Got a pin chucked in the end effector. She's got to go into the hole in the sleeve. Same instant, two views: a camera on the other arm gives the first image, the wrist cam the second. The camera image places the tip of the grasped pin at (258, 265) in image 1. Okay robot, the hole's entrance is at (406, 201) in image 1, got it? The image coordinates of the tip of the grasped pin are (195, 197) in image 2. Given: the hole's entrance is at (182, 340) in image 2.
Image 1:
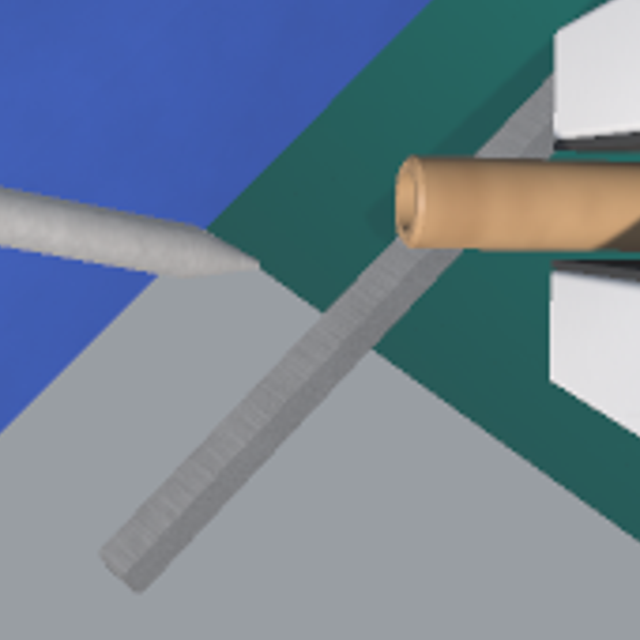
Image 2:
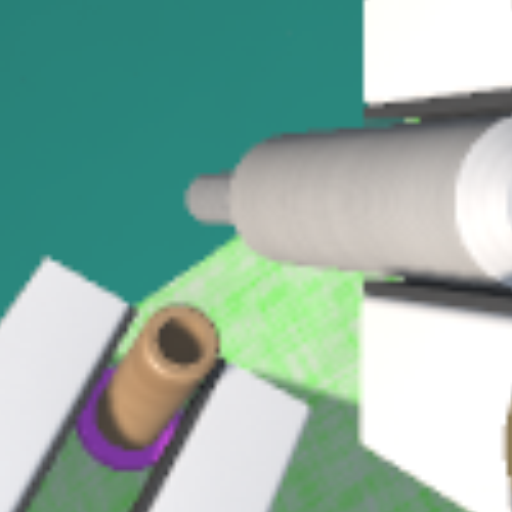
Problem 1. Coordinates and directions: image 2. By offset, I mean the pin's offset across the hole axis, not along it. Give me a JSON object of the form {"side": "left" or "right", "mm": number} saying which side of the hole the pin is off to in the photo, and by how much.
{"side": "left", "mm": 1}
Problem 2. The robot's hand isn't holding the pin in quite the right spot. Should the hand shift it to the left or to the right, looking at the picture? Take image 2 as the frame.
It should shift it to the right.
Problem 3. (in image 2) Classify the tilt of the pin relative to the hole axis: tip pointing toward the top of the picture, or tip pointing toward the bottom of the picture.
up
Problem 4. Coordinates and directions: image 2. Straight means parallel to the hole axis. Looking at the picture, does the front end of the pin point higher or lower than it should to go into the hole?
higher
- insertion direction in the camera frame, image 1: [0.95, 0.03, 0.31]
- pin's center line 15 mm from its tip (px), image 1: (77, 230)
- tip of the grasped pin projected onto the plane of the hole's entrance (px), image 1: (374, 266)
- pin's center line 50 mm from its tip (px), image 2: (353, 199)
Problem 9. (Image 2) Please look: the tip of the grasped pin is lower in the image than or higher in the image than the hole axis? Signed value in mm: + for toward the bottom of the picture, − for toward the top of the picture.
-9
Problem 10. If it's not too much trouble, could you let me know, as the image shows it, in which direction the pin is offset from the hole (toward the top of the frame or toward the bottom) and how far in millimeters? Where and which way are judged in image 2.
Toward the top of the frame, 9 mm
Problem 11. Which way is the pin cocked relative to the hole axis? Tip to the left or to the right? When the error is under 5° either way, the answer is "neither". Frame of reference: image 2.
neither
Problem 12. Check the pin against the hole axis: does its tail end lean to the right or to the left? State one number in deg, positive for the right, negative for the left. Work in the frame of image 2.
0
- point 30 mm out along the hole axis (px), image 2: (265, 220)
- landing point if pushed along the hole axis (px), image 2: (173, 234)
